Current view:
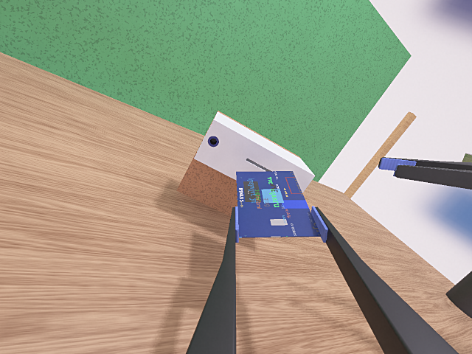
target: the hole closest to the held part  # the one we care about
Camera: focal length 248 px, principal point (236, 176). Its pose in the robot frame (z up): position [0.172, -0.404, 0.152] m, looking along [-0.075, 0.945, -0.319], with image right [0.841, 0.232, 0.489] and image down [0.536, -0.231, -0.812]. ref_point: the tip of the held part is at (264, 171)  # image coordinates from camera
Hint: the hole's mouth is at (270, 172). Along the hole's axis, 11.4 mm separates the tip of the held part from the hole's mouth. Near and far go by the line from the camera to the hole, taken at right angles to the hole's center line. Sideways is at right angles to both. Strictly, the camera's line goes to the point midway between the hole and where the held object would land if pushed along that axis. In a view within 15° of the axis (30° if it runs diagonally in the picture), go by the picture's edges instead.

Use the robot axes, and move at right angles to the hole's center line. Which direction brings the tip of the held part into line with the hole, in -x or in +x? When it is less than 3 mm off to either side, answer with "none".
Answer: +x
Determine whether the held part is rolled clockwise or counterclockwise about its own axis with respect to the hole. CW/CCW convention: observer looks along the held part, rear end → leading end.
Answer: Counterclockwise
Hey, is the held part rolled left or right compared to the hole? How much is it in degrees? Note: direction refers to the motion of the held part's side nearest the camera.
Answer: Left, 29°
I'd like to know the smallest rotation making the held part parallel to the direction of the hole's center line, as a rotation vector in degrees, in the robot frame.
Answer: [-7, -2, -5]
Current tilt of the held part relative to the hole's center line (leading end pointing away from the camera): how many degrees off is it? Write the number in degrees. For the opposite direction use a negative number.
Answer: -9
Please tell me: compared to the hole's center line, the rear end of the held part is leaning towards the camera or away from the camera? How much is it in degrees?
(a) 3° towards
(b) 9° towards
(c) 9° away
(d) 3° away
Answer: c
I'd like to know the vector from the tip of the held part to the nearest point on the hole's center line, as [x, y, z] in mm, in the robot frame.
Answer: [8.8, 2.6, -0.5]
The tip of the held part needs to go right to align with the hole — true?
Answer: Yes
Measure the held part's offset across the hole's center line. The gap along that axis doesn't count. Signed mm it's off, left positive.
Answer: 5.4 mm
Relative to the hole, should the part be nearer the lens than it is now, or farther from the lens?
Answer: Farther
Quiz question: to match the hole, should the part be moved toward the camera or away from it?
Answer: Away from it
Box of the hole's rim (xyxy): [245, 158, 294, 185]
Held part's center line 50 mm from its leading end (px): (272, 203)
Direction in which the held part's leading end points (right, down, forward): [-0.02, -0.52, 0.86]
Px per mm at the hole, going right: 1.0
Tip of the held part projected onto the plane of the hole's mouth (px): (263, 167)
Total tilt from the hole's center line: 9°
